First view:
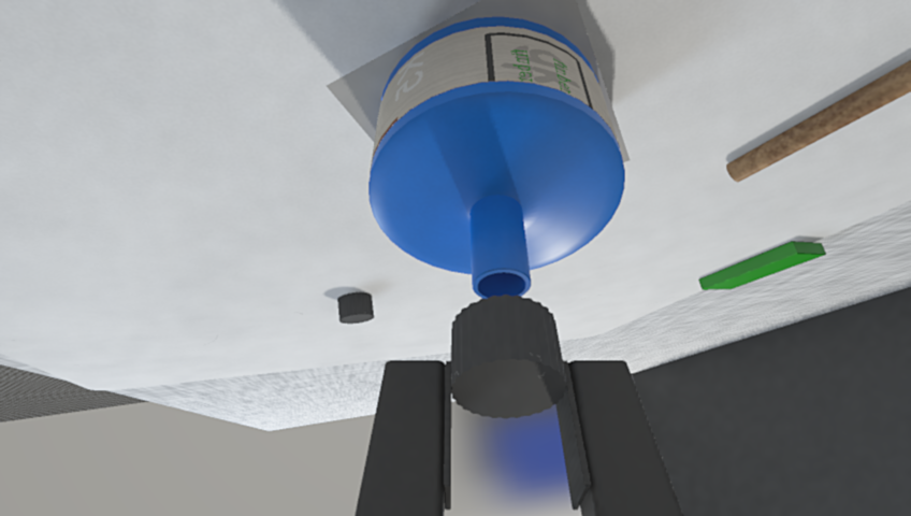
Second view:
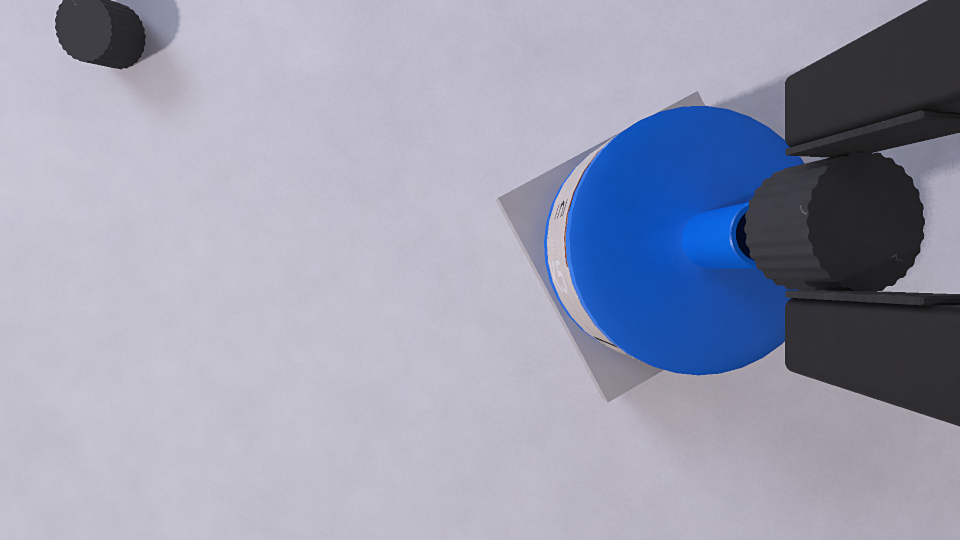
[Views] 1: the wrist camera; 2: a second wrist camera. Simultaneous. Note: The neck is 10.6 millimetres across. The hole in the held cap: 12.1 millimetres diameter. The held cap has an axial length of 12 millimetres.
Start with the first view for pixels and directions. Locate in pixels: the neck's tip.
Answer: (501, 286)
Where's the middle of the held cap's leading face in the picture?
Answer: (503, 328)
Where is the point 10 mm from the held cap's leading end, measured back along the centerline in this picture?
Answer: (507, 382)
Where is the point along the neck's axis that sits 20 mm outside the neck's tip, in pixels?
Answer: (509, 394)
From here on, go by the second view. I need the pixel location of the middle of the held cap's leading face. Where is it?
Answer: (798, 228)
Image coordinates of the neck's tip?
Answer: (762, 234)
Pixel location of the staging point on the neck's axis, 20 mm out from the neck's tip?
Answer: (853, 224)
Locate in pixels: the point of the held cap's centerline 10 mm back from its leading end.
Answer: (856, 222)
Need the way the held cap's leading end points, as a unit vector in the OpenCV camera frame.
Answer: [-0.22, 0.00, 0.97]
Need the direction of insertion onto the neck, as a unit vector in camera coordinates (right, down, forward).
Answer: [-0.10, -0.01, 1.00]
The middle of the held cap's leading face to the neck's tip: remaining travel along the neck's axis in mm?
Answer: 8.7 mm
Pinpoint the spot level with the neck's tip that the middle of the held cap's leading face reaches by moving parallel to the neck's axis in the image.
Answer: (764, 232)
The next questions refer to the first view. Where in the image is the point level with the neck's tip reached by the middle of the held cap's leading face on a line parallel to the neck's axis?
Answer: (500, 285)
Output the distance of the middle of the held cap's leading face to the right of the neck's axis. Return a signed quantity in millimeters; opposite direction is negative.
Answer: -0.3
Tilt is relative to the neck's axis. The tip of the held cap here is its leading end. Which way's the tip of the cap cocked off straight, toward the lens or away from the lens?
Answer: Away
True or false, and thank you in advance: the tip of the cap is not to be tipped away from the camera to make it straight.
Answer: True
